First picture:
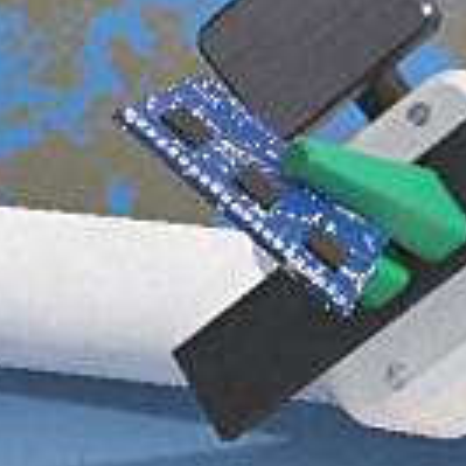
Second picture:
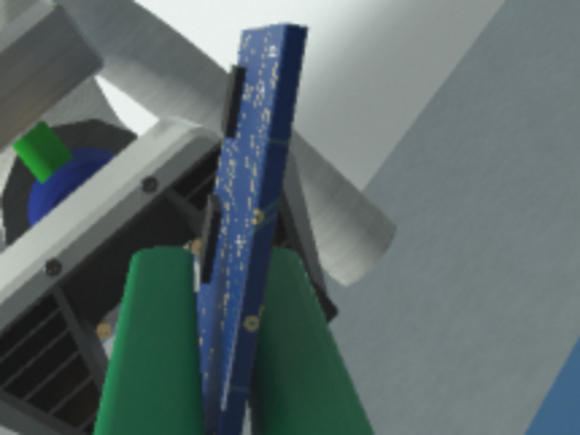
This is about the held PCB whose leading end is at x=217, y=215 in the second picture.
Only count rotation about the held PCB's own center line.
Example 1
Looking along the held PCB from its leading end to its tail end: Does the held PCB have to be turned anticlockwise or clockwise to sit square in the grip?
clockwise
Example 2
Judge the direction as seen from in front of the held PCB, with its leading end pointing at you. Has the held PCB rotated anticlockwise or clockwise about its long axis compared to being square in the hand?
anticlockwise
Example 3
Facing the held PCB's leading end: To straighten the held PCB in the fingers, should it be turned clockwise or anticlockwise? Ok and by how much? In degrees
clockwise, 10°
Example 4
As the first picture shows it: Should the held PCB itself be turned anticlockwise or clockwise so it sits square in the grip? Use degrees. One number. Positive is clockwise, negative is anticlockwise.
+10
